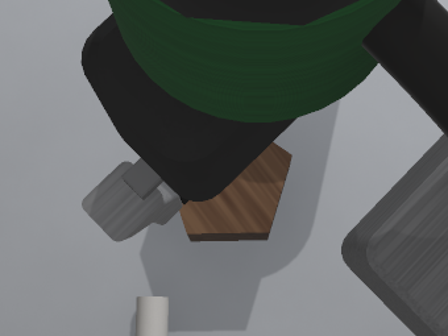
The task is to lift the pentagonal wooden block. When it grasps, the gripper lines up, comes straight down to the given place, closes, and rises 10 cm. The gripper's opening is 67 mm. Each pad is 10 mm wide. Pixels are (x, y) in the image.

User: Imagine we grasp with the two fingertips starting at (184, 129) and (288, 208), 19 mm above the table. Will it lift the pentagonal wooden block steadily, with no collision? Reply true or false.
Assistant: true
